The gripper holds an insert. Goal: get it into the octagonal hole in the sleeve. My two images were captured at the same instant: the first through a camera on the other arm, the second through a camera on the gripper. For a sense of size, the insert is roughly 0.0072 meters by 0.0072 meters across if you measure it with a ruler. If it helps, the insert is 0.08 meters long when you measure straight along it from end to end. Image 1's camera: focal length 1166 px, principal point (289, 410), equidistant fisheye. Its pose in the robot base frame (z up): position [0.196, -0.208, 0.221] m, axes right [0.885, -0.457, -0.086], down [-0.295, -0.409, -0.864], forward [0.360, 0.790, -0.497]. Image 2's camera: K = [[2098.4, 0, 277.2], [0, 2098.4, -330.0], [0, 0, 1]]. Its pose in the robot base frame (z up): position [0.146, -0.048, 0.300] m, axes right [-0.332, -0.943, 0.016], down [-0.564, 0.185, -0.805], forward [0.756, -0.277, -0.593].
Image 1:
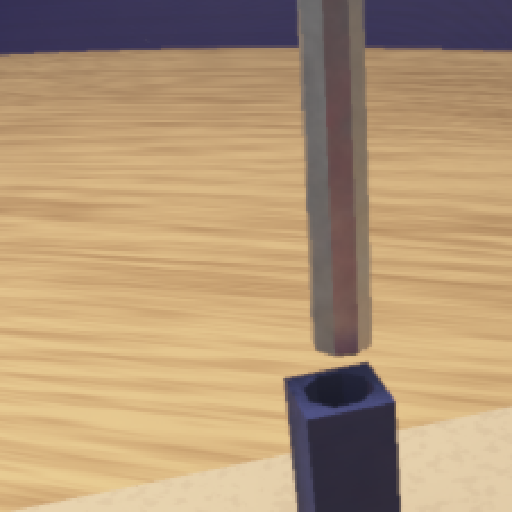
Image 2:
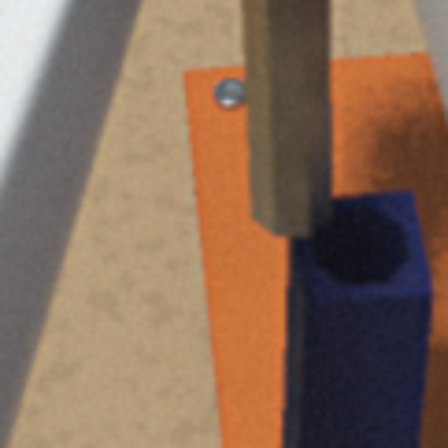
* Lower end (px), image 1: (341, 345)
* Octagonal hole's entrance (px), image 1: (338, 389)
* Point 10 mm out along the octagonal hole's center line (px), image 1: (332, 316)
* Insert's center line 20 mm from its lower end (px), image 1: (336, 194)
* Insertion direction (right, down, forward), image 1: [0.09, 0.86, 0.50]
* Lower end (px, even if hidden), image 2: (291, 207)
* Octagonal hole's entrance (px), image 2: (359, 245)
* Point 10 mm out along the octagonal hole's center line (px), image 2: (364, 168)
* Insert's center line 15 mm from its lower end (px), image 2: (288, 83)
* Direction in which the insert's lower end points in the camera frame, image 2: [0.02, 0.83, 0.56]
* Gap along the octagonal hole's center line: 2.8 mm
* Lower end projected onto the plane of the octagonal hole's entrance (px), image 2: (291, 228)
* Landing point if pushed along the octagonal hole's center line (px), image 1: (343, 365)
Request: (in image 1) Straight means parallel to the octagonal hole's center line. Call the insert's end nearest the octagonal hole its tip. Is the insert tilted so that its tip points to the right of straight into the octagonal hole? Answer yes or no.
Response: no
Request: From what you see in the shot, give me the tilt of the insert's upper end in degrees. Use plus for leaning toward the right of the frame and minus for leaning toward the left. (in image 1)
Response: 2°
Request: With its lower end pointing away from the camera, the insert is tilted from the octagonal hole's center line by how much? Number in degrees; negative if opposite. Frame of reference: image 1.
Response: -2
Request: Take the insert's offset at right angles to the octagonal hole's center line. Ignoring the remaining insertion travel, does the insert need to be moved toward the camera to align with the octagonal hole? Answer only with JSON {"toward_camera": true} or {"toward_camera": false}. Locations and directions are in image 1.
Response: {"toward_camera": true}
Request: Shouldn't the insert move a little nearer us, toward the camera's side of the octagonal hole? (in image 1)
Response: Yes
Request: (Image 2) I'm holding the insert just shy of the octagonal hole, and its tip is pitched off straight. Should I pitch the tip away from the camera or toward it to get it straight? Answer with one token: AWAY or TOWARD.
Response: AWAY
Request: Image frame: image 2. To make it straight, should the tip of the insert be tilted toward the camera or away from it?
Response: The tip should be tilted 2° away from the camera.
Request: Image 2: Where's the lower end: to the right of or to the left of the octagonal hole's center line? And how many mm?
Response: Left, 6.1 mm
